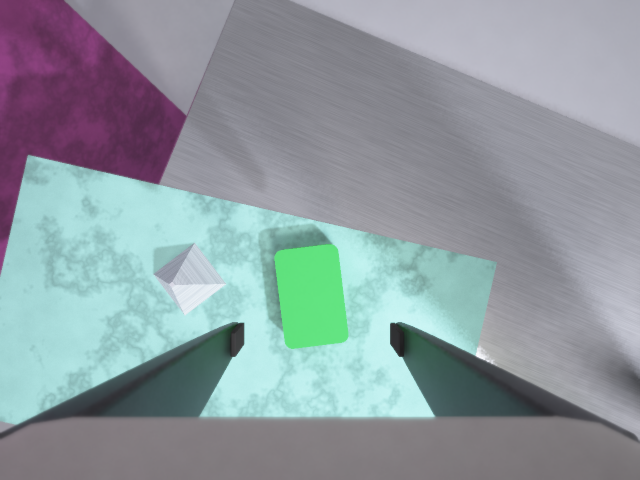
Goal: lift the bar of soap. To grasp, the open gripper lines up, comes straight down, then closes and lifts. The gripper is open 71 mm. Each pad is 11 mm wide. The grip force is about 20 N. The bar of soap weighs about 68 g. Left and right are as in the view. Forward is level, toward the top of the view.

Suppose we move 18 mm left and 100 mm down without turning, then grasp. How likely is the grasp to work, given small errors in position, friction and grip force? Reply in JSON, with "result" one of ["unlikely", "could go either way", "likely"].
{"result": "unlikely"}

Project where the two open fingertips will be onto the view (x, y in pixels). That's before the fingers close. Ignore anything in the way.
[250, 296] and [339, 296]

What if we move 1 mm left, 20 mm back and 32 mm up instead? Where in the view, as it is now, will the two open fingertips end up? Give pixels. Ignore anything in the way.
[224, 407] and [406, 407]
